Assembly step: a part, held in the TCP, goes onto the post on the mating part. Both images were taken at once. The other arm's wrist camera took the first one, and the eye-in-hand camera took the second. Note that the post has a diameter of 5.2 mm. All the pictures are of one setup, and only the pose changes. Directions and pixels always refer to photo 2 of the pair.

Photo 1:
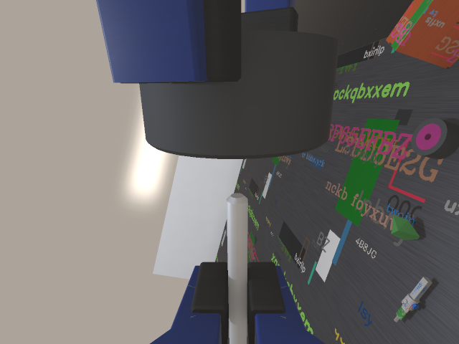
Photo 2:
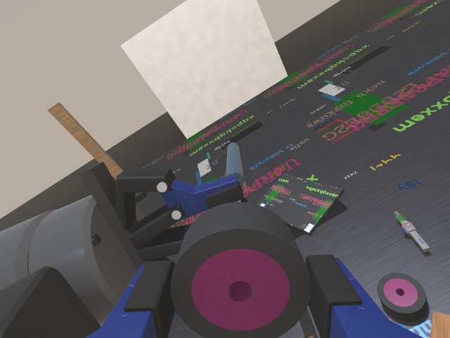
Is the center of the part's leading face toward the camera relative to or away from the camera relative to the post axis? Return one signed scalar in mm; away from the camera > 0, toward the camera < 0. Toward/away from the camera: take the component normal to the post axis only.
0.0
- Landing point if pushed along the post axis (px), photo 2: [237, 232]

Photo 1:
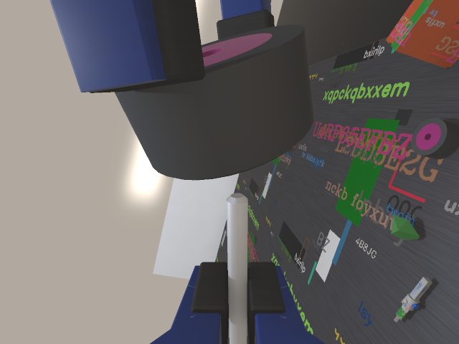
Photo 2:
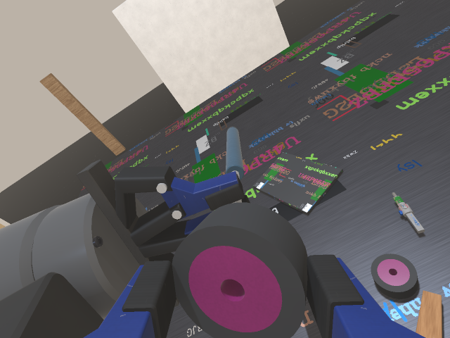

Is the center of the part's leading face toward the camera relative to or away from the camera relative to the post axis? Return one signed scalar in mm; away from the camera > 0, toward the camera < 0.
-3.0
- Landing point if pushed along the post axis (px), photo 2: [246, 229]

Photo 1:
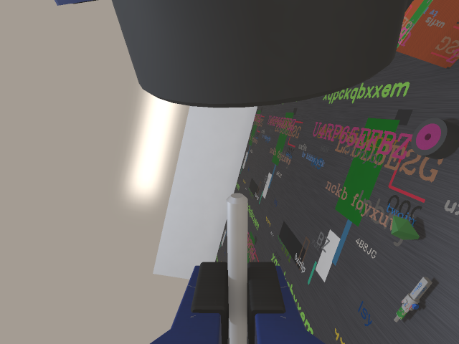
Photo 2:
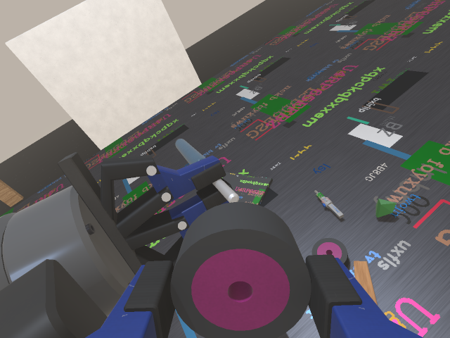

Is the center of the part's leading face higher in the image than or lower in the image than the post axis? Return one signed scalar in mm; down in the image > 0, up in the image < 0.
7.9
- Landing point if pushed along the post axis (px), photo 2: [215, 218]

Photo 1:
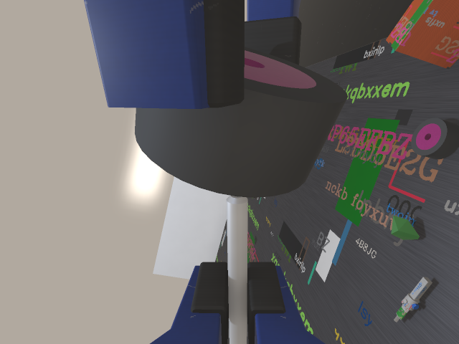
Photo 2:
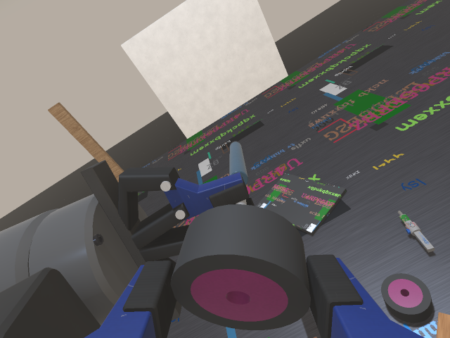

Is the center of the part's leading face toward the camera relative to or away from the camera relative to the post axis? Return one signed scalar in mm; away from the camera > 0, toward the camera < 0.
-2.5
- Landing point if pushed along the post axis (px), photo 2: [241, 226]
